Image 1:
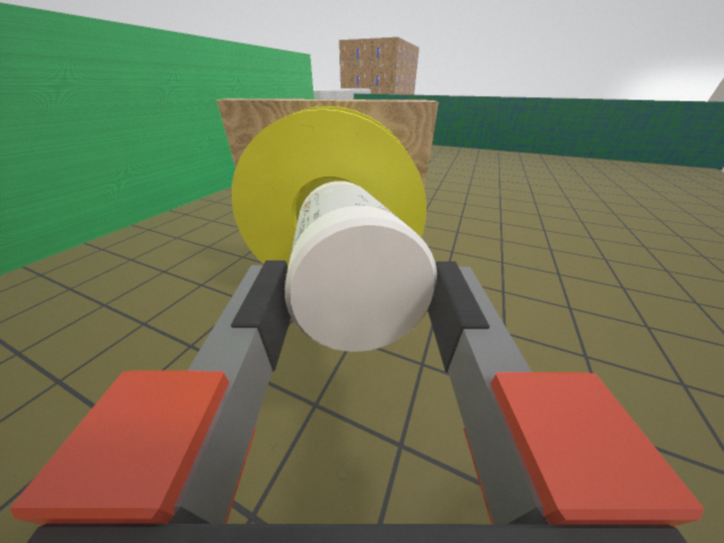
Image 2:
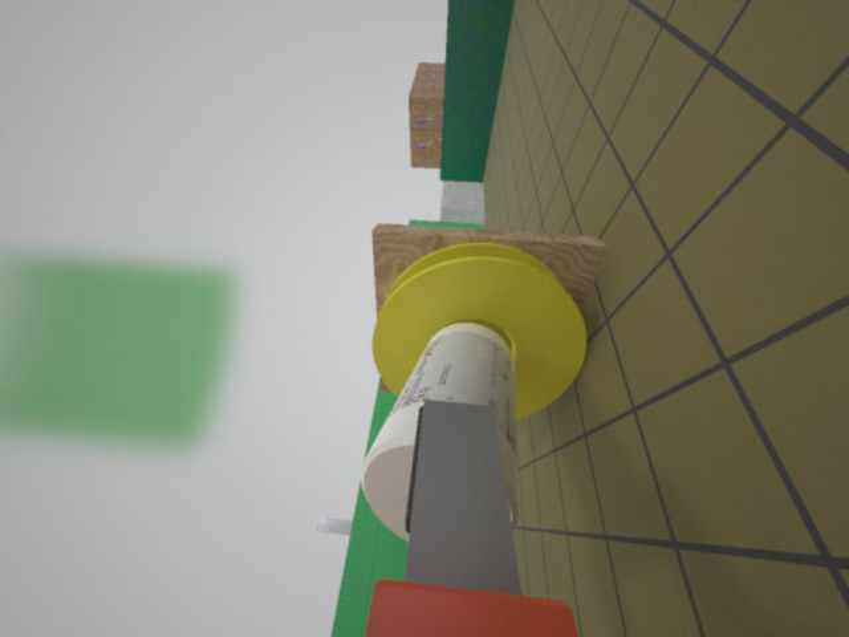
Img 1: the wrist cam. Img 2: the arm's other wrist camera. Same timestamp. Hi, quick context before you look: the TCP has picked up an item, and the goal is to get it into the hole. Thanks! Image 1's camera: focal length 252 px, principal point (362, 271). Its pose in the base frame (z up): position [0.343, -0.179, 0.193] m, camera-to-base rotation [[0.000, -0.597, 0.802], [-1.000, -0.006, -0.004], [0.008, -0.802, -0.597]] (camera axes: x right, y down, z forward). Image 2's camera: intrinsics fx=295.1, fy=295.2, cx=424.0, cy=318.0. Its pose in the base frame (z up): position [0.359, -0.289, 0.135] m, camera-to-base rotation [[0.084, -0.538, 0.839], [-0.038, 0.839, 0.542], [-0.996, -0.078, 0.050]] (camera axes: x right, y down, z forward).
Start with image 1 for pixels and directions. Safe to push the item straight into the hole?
Not yet. Swing the item's tail end 7° left and 12° away from the camera, pivoting on its leading end. Shift the item 5.7 mm left and 4.4 mm away from the camera. Then slide it straight in.

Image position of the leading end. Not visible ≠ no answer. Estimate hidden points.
(339, 222)

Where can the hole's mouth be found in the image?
(332, 218)

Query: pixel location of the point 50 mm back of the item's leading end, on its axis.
(348, 248)

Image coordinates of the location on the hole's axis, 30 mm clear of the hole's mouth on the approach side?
(328, 237)

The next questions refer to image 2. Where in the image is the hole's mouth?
(470, 355)

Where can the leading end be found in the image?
(468, 362)

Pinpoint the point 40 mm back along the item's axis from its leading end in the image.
(458, 400)

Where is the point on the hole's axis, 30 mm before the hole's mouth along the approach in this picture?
(472, 387)

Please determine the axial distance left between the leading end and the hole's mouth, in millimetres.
14.3 mm

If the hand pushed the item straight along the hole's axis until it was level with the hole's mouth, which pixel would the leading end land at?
(467, 348)

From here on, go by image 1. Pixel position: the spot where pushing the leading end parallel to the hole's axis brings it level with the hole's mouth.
(341, 214)

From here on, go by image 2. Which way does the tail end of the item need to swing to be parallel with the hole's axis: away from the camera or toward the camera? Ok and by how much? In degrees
away, 11°

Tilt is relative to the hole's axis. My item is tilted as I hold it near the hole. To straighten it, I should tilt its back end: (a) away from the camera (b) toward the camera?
a
